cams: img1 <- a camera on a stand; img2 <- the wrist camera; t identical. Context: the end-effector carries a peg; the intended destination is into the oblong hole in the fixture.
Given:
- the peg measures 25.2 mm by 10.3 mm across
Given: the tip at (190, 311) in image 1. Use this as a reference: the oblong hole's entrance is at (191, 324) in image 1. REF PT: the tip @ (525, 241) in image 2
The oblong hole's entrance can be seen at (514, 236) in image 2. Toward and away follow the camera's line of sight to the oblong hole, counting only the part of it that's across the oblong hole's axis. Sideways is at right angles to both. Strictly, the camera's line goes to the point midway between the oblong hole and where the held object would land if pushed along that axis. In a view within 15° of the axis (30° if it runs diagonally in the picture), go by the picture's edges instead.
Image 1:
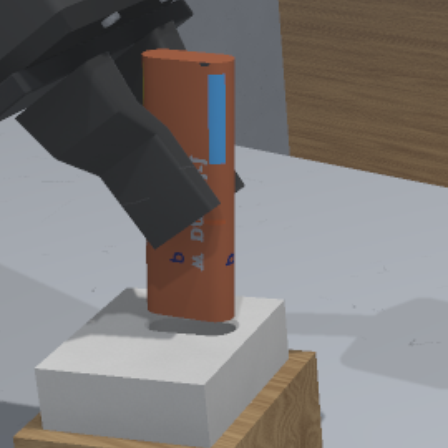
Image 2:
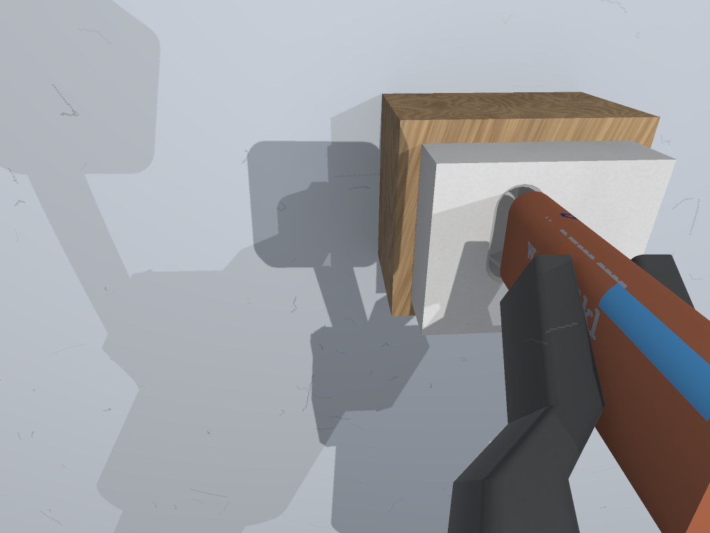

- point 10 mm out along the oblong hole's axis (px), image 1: (188, 290)
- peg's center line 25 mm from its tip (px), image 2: (568, 290)
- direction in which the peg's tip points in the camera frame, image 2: [-0.01, -0.44, 0.90]
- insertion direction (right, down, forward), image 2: [-0.06, -0.49, 0.87]
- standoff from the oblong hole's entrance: 4.3 mm
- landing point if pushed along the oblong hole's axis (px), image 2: (519, 234)
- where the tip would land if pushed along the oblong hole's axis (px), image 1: (192, 326)
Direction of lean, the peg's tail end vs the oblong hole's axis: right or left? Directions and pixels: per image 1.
right
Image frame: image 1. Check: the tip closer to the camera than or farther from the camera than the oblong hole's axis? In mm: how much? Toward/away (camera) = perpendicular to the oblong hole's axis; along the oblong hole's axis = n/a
1.1 mm closer
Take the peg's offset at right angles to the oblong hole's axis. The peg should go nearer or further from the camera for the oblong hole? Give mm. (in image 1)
Further, 1.1 mm.
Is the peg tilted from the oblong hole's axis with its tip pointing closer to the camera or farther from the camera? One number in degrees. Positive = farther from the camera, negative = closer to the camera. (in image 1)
-1.4
